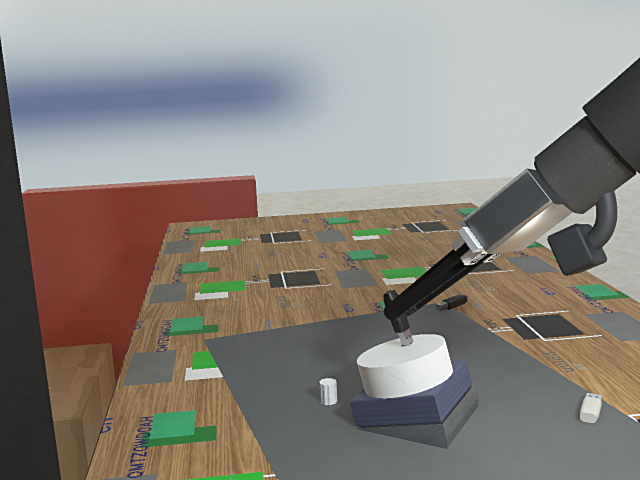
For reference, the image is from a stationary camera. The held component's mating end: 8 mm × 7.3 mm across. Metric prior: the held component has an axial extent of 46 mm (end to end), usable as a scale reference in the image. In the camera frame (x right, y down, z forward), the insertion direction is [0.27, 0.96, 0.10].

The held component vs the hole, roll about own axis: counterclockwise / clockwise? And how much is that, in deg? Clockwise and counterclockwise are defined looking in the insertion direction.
Can't tell exactly from this view: somewhere between 27° clockwise and 21° counterclockwise. A closer look or another angle would help.

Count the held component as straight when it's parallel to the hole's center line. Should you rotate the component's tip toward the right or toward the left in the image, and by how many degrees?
Toward the left, 4°

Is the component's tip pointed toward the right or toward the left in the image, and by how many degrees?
Toward the right, 4°

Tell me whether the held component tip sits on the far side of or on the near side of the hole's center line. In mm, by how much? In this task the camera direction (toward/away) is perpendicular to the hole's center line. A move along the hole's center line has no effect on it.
Unclear from this view: probably between 7.0 mm to the near side and 6.0 mm to the far side. I'd look again from closer, or from another side.

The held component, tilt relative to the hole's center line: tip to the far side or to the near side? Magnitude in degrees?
far side, 1°
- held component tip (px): (407,343)
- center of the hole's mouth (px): (406,344)
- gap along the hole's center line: 1.5 mm
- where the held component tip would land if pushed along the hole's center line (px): (407,345)
